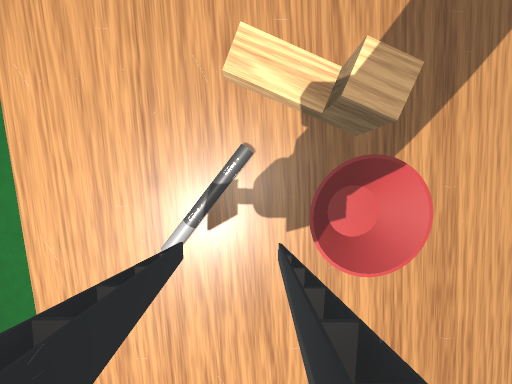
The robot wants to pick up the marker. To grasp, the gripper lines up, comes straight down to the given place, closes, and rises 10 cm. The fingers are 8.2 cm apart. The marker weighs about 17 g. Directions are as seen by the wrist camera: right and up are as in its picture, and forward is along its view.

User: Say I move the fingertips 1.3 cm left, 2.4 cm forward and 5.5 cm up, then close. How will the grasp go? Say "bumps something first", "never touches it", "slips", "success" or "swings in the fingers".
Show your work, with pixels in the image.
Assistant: Open fingertips: (179, 186) and (261, 188)
Their height above the table: 2.1 cm
Way in: clear.
Between the pads: nothing. They close 0.4 cm short of it.
Answer: never touches it
